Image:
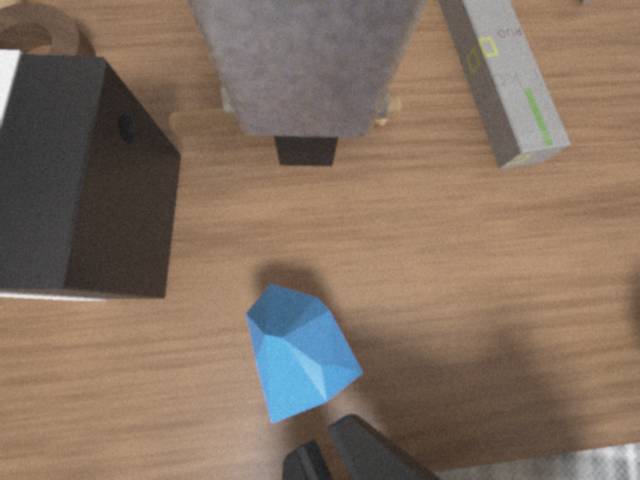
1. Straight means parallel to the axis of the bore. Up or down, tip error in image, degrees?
Down 5.9°

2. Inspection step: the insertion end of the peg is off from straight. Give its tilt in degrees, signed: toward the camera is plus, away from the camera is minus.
-4.2°

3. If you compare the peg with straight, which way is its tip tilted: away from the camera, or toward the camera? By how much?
Away from the camera, 4.2 degrees

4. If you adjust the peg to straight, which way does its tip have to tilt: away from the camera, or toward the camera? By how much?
Toward the camera, 4.2 degrees

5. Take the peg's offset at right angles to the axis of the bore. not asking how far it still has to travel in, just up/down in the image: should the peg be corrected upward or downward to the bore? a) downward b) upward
a

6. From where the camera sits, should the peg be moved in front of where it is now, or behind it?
in front
